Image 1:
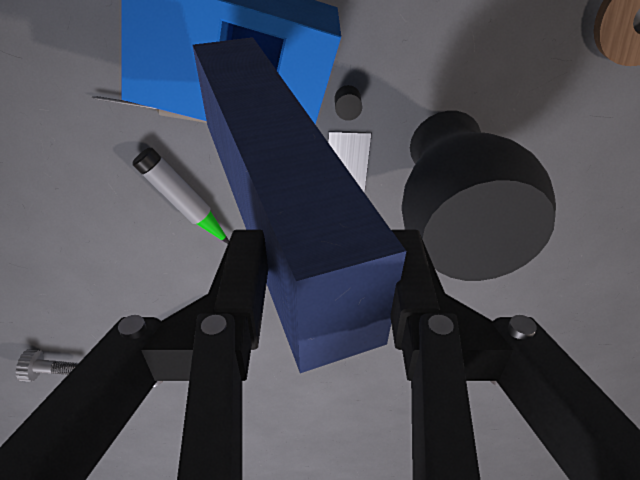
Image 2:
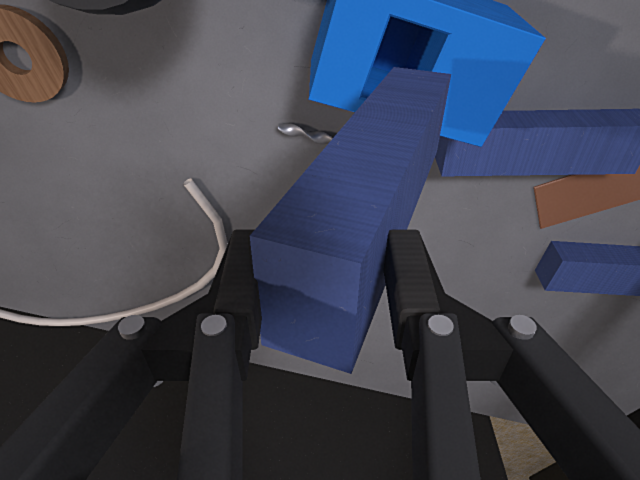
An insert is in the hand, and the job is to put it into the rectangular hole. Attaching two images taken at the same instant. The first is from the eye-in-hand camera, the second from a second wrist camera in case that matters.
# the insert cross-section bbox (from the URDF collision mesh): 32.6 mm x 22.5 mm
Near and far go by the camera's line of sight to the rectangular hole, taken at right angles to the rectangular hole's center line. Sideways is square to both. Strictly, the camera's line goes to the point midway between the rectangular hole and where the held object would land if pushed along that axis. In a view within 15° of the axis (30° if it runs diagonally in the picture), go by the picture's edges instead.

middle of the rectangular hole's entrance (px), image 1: (245, 72)
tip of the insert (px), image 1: (228, 83)
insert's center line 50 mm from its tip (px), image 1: (262, 148)
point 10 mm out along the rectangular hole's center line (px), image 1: (242, 80)
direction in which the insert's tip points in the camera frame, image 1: [-0.35, -0.65, 0.67]
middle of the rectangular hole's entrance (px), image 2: (403, 68)
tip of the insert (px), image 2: (416, 110)
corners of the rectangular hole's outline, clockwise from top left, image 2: (390, 16), (448, 35), (414, 112), (361, 97)
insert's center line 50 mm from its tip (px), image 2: (386, 163)
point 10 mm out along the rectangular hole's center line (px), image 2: (406, 76)
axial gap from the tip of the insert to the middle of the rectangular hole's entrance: 30.6 mm
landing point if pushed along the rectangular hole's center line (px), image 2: (405, 81)
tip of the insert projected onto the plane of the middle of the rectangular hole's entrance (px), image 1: (239, 58)

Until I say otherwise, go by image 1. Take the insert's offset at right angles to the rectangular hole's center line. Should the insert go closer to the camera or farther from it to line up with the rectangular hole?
Farther

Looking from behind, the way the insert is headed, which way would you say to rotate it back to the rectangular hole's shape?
Clockwise.

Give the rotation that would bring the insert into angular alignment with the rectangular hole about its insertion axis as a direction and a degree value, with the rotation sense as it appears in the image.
clockwise 16 deg

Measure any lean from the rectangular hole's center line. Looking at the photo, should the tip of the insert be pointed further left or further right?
It should be pointed further right.

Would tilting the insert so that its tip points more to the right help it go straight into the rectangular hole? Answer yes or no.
yes

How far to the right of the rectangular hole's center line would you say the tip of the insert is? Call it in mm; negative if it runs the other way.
-4.7

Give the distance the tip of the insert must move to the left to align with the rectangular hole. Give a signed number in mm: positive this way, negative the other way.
-4.7

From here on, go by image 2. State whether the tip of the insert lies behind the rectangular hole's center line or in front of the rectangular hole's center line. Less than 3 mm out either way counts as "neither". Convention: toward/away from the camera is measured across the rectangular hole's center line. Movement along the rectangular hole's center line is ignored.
behind

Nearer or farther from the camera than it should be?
farther

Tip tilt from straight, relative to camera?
13° away from the camera.

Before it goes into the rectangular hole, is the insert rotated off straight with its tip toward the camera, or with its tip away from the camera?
It's rotated with its tip away from the camera.
